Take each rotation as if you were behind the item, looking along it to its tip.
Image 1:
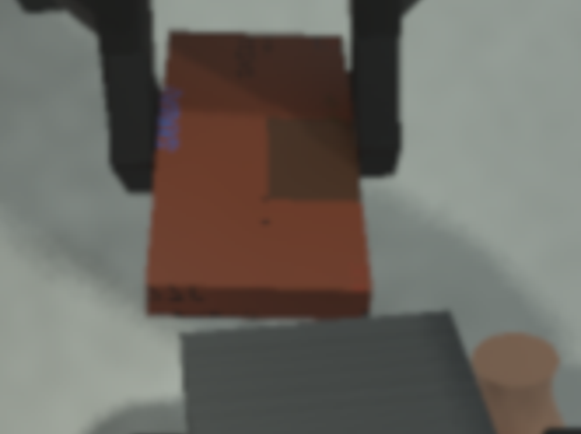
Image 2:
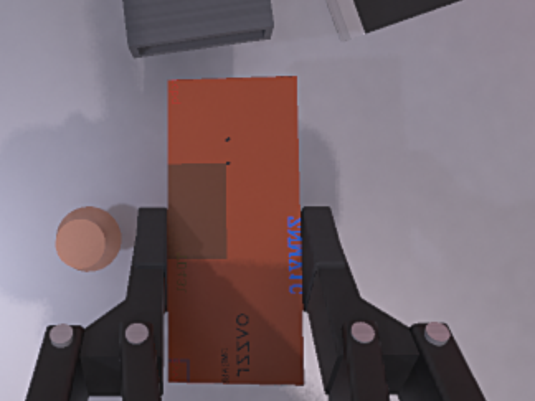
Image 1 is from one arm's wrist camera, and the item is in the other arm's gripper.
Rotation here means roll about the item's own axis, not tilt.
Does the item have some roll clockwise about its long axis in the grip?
no
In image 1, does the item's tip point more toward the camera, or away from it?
toward
